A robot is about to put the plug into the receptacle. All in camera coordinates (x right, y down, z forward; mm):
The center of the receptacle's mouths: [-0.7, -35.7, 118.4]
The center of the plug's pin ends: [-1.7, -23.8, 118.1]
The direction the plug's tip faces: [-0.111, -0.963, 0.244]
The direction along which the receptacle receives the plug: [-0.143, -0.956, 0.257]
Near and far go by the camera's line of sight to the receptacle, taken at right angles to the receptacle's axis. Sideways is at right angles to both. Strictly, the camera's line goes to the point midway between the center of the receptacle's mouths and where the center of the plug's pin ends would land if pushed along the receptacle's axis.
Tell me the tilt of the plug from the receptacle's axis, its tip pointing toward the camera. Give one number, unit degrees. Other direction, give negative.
1

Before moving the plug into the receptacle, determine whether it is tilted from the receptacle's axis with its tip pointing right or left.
right

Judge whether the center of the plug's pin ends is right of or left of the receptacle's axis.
left
